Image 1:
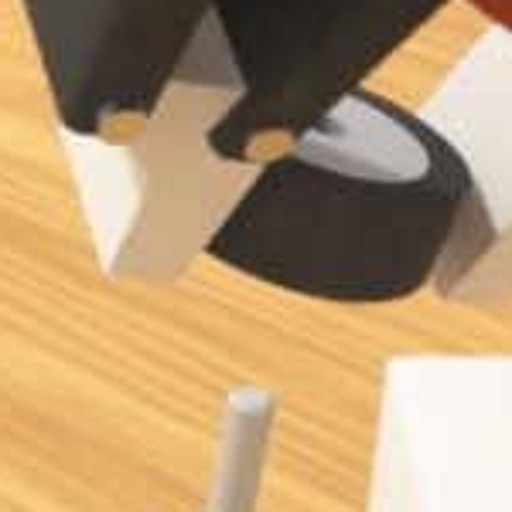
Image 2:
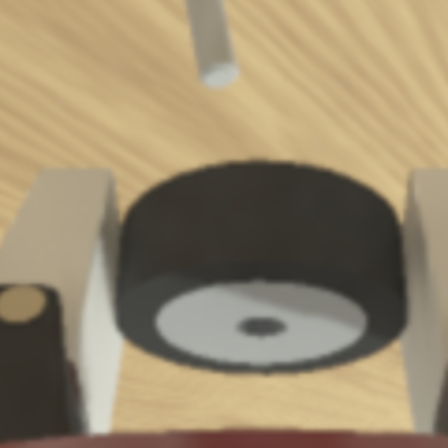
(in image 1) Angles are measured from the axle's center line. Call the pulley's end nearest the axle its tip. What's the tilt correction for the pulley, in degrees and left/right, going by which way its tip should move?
11° right
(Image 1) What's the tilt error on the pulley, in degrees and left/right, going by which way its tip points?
11° left
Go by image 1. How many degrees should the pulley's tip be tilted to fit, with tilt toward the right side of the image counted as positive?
11°
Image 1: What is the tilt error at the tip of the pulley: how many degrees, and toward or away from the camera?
3° toward the camera
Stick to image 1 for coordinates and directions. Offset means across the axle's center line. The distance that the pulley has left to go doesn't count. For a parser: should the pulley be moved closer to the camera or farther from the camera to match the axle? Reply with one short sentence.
It should be moved farther from the camera.
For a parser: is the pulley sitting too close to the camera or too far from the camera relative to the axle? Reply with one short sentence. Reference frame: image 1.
It is too close to the camera.
